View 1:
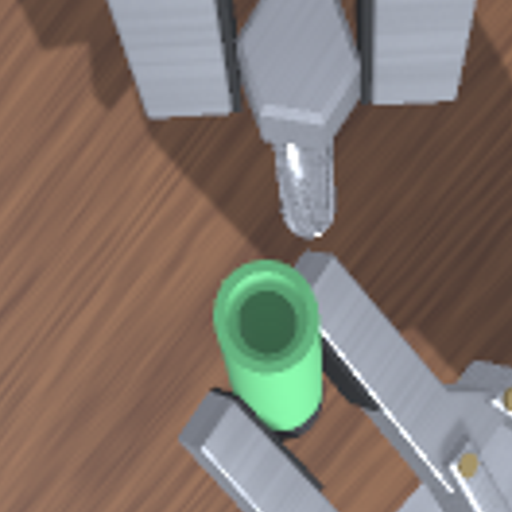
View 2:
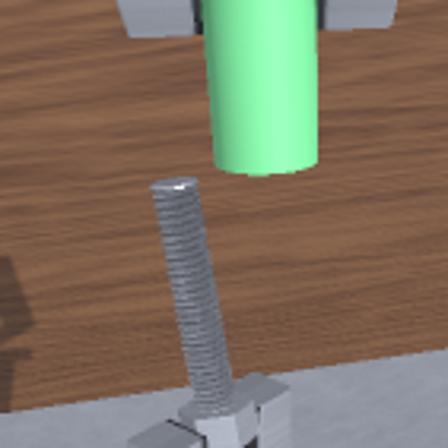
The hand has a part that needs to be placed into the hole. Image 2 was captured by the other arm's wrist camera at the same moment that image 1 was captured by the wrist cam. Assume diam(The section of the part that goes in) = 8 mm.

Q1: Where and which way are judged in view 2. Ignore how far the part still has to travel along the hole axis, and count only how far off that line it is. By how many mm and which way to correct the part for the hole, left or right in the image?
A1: 15 mm right
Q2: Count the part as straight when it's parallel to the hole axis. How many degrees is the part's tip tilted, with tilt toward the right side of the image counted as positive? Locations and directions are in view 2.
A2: -5°
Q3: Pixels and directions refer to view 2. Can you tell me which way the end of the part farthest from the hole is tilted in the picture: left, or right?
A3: Right
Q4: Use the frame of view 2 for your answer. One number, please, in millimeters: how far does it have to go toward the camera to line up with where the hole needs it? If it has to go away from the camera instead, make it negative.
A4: +4 mm
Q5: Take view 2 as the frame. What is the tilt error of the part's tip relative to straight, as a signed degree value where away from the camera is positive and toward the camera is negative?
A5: +5°
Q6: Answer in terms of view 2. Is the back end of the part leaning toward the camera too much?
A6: Yes
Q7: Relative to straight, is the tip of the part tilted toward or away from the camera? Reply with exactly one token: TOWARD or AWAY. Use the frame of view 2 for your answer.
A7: AWAY
